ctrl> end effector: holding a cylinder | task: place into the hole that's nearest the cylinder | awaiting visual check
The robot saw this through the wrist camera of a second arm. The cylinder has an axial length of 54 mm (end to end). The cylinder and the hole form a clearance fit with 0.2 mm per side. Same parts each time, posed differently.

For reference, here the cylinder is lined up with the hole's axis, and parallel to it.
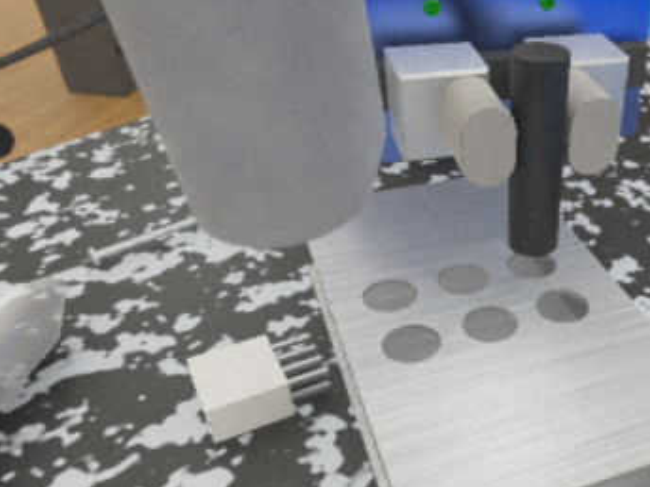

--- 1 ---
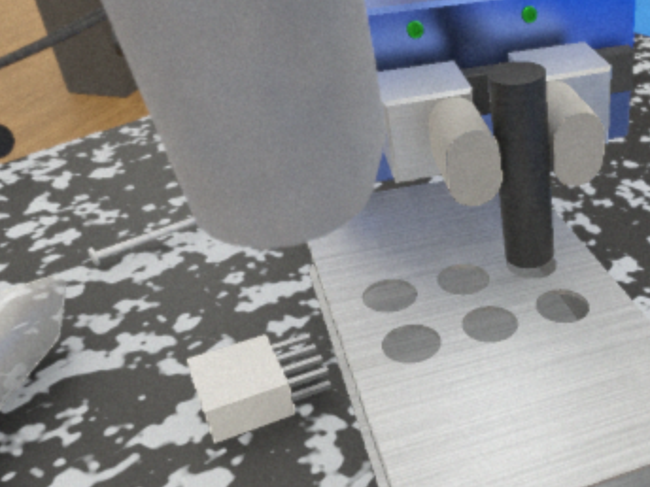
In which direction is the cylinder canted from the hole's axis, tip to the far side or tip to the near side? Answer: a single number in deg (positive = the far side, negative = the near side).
2
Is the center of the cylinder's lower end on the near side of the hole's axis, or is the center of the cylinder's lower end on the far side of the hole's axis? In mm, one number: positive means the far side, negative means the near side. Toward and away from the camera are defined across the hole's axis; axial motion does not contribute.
2.0
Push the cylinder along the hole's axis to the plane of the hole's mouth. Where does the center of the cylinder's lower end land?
(529, 259)

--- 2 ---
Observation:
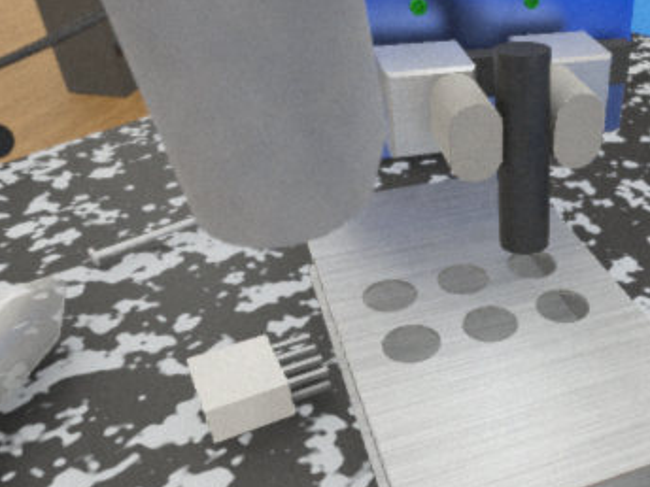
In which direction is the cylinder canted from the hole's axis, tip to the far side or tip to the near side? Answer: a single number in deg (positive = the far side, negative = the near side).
-5
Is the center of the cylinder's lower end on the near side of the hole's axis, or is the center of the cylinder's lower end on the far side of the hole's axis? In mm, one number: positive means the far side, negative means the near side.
2.2
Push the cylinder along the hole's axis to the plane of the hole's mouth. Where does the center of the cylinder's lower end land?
(523, 259)

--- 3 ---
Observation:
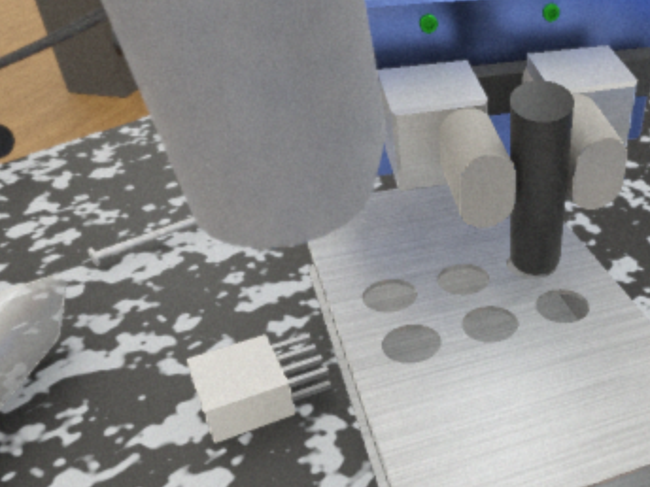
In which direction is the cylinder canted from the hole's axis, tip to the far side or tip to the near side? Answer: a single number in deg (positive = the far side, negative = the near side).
16
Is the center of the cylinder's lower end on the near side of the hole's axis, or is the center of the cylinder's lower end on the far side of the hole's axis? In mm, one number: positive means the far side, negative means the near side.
-2.4
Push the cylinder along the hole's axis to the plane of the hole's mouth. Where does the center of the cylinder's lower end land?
(534, 268)

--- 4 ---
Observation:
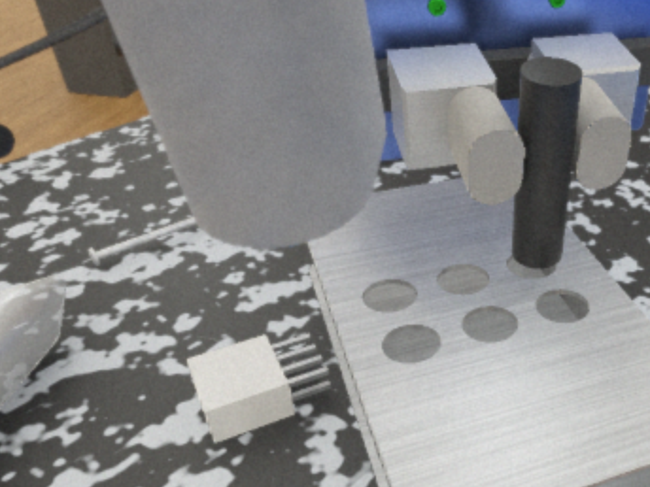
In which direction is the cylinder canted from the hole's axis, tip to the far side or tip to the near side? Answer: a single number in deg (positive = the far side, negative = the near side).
6
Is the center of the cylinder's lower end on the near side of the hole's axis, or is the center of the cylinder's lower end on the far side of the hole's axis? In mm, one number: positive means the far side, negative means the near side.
-3.2
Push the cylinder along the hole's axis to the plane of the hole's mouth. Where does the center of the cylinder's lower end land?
(536, 270)

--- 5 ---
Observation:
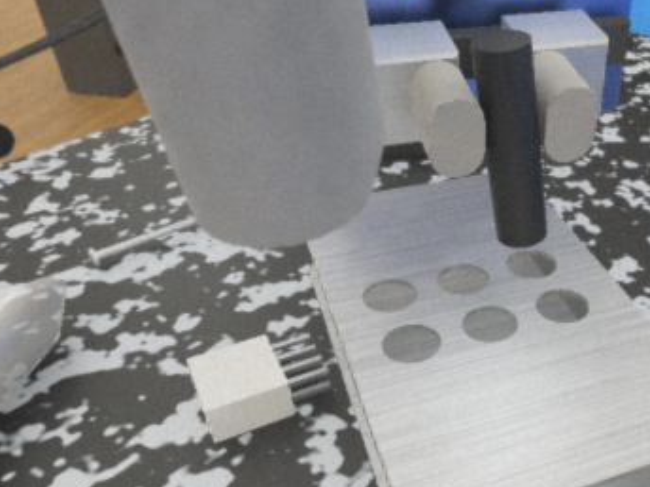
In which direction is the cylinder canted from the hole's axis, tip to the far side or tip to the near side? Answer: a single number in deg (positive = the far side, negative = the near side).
2
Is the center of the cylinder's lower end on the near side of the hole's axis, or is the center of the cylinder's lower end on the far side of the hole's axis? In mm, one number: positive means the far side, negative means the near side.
-0.8
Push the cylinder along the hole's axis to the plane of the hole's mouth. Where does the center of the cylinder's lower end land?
(520, 265)

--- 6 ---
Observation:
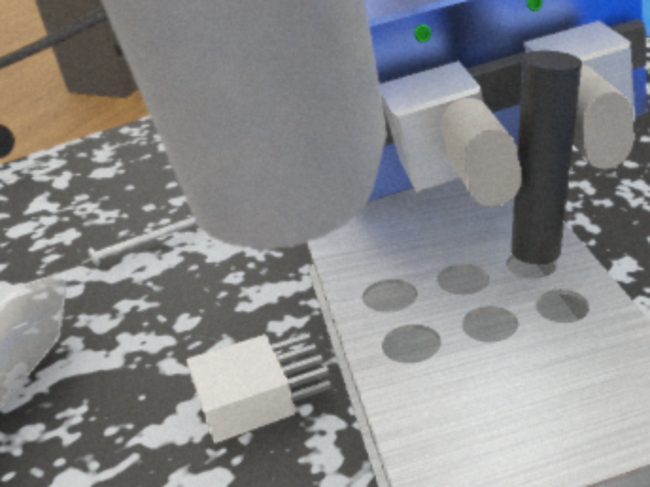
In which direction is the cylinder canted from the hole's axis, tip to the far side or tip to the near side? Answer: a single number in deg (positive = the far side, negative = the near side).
-2
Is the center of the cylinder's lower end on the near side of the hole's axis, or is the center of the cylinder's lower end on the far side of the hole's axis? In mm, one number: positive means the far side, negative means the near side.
-1.2
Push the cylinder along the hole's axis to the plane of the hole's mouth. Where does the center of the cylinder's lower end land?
(535, 266)

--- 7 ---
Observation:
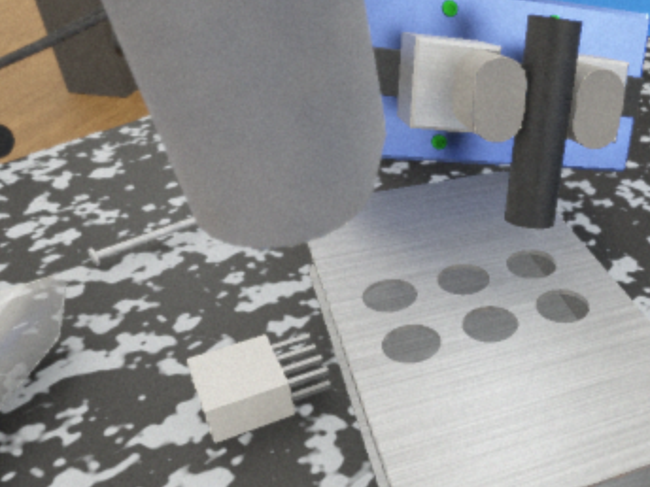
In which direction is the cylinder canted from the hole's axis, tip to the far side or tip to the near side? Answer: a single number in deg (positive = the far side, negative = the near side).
-17
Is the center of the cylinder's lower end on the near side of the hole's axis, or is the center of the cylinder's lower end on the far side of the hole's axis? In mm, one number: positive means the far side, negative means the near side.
3.0
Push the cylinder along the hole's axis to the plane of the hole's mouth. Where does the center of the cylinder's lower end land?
(527, 257)
